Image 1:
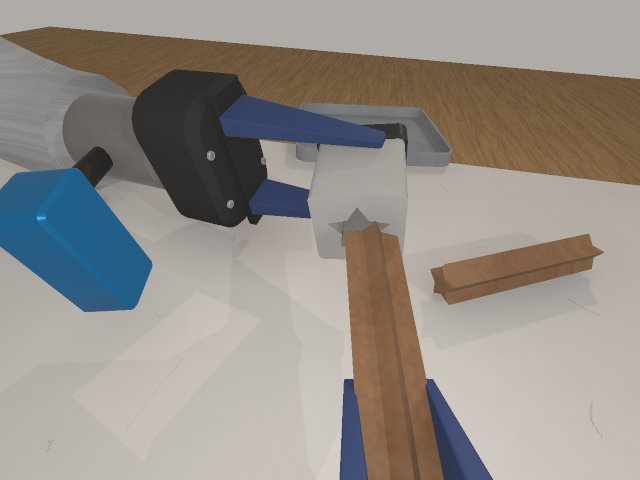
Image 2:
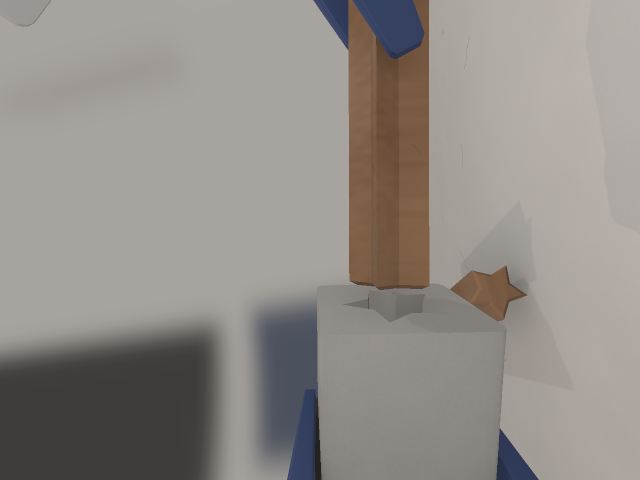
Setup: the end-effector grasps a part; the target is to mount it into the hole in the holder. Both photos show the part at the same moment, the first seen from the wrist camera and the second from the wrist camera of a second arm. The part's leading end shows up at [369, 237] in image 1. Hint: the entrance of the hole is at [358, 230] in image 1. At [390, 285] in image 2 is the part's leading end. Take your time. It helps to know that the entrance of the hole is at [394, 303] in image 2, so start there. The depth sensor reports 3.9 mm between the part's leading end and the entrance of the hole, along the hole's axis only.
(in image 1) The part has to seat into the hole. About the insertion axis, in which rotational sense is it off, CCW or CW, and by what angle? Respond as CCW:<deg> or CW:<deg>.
CW:13
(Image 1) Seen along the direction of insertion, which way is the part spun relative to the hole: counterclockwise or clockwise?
It's spun clockwise.
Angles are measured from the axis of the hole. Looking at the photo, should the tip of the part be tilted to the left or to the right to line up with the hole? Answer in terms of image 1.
To the right.
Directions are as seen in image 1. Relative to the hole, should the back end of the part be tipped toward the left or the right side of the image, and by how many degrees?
Toward the left side, 7 degrees
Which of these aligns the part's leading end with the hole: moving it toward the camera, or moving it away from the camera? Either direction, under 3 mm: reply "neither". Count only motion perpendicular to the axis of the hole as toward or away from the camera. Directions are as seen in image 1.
neither
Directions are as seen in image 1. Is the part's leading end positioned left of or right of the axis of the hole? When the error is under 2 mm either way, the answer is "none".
right
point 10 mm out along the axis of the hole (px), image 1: [357, 248]
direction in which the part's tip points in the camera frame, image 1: [0.00, -0.76, 0.65]
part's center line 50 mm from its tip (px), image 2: [390, 114]
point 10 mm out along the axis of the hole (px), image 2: [394, 268]
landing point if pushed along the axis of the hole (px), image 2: [390, 298]
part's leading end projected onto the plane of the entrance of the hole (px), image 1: [369, 231]
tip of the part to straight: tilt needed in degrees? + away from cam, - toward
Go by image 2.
+7°
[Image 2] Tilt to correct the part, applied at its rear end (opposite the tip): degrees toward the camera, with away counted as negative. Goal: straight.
7°
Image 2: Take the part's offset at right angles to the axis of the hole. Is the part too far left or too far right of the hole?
left
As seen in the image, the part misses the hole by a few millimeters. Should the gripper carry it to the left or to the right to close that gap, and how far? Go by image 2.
To the right, 1.0 mm
